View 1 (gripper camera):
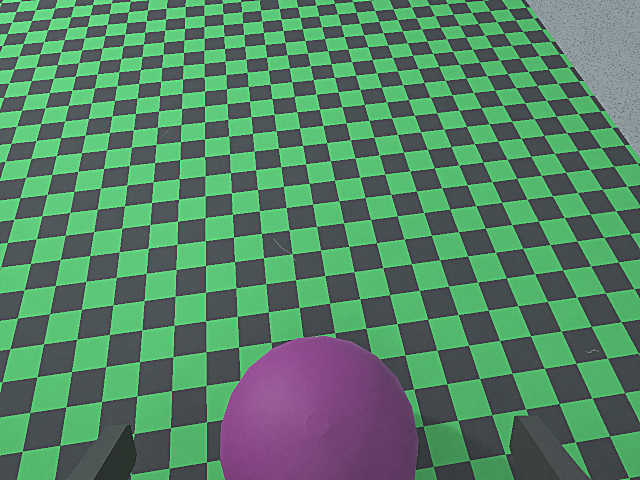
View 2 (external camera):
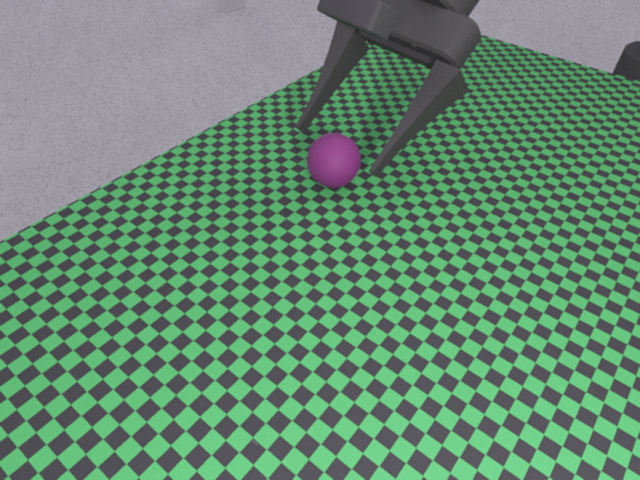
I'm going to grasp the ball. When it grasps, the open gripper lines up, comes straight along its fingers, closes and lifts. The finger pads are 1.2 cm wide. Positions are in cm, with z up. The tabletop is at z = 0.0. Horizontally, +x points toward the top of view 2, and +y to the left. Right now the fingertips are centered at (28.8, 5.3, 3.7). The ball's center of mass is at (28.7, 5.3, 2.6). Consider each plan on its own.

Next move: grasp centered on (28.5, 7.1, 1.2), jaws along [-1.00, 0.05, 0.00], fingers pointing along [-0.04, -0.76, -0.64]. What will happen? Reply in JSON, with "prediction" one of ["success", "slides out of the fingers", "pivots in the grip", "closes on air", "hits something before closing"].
{"prediction": "slides out of the fingers"}

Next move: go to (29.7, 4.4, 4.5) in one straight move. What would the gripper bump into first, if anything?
Nothing

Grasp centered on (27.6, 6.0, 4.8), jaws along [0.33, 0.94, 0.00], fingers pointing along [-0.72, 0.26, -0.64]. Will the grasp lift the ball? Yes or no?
No

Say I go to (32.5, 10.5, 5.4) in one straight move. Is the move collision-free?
No

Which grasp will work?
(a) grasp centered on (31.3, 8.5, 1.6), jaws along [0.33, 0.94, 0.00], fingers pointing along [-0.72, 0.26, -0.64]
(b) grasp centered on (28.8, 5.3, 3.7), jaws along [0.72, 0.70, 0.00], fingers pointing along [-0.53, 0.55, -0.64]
(b)

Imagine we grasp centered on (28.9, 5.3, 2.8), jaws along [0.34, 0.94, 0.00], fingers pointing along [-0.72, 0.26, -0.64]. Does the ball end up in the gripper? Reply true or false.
true

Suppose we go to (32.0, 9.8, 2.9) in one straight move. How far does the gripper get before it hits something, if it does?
About 2.2 cm

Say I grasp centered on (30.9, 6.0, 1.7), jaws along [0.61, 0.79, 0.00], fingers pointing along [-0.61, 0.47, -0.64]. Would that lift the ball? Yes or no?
No

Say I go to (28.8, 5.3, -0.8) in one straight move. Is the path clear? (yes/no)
no

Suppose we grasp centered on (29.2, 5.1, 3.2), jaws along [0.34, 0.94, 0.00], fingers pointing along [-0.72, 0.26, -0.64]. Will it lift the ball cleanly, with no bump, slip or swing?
Yes.
